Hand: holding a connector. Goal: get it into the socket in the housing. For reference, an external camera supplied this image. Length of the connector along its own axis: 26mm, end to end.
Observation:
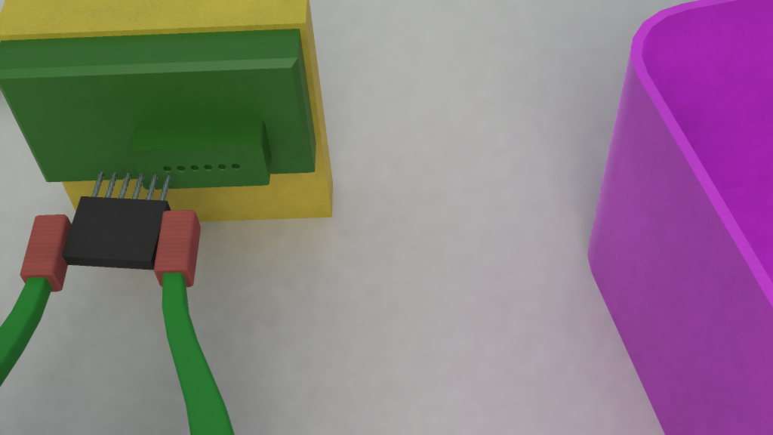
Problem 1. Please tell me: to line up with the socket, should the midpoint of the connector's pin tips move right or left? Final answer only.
Right
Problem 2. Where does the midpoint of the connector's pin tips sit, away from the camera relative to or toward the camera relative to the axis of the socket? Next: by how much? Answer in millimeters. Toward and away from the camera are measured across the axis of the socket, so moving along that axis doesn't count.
Away, 5.7 mm
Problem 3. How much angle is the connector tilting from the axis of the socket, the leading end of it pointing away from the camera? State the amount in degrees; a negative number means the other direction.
-5
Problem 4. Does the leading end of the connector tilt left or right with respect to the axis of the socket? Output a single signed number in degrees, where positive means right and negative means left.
5
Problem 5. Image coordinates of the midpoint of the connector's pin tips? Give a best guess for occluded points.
(135, 175)
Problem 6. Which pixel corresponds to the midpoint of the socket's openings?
(201, 168)
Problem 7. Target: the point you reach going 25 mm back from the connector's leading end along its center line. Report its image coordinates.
(110, 258)
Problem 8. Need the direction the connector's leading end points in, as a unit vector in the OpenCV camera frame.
[0.09, -0.82, 0.56]
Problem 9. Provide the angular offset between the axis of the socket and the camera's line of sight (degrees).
50 degrees
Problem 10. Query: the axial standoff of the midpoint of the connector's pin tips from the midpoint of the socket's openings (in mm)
1.2 mm
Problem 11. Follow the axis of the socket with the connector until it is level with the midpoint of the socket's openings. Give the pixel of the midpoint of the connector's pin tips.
(135, 171)
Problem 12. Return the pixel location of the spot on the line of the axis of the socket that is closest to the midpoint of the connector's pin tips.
(201, 171)
